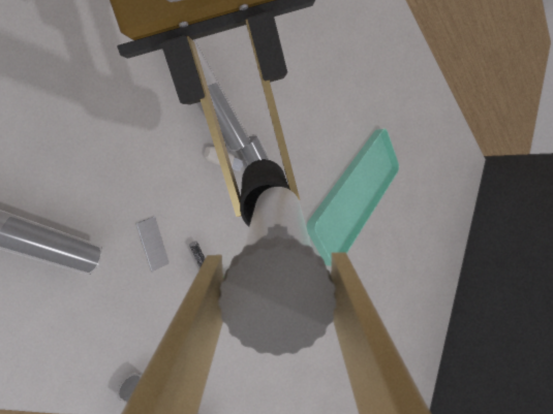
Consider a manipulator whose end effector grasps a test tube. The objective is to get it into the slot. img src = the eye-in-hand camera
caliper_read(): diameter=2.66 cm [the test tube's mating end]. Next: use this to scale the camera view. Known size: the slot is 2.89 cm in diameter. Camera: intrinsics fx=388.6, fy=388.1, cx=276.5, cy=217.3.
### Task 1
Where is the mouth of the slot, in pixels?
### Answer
(267, 208)
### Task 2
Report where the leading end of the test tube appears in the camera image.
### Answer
(277, 208)
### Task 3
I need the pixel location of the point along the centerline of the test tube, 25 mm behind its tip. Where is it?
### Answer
(277, 218)
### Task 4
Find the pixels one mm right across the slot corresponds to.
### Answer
1.7
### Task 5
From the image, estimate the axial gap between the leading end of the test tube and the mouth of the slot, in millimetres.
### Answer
2.3
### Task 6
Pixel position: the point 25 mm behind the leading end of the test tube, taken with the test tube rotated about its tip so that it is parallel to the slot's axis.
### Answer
(281, 223)
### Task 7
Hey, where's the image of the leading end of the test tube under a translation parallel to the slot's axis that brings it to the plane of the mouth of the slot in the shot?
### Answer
(277, 207)
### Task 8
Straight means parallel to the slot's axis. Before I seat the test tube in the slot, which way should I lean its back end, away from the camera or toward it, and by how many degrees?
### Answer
Away from the camera, by 7.4 degrees.
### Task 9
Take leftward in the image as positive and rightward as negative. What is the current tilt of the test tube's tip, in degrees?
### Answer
-2.8°
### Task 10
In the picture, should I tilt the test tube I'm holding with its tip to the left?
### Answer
Yes
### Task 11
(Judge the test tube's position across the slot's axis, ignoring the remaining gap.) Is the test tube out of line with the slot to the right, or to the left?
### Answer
right
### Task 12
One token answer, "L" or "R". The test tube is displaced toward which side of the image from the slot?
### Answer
R
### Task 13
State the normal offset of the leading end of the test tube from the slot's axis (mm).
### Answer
6.3
